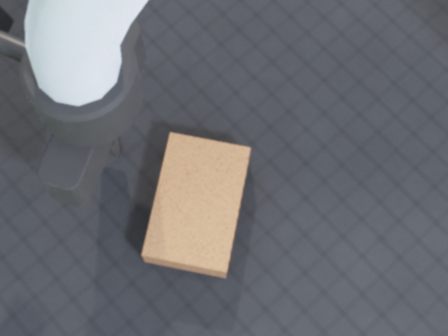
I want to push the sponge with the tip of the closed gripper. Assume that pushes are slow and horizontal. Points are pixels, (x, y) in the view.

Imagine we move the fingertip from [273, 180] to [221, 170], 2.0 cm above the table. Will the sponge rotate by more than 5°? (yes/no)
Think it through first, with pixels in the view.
In the view, it goes mostly left.
The center of mass is at [197, 204].
The push's line passes above the center of mass.
Pushing left, above the center of mass, turns it counterclockwise.
Answer: yes
